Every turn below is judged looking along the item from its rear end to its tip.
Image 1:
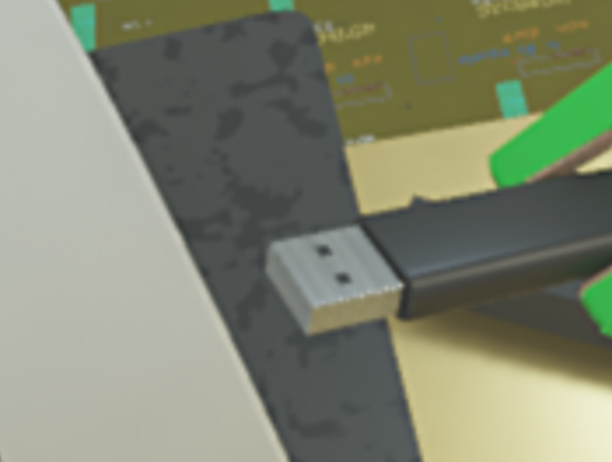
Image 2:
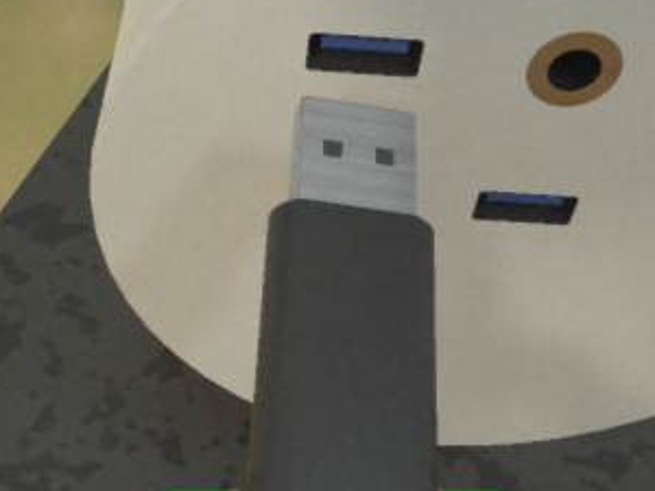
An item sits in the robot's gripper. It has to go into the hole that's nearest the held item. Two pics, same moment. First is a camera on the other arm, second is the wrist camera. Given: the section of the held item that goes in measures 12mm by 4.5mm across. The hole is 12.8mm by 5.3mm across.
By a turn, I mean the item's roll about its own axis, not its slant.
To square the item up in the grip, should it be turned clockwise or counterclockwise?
counterclockwise

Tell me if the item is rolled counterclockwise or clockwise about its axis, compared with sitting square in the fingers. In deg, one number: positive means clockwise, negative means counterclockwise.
11
